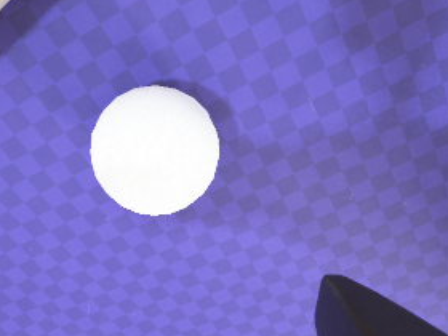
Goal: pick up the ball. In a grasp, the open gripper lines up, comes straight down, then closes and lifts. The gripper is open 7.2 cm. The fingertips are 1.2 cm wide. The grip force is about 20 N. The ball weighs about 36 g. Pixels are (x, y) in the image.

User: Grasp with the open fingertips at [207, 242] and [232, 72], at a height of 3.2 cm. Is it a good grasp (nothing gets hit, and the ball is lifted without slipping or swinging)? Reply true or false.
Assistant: false
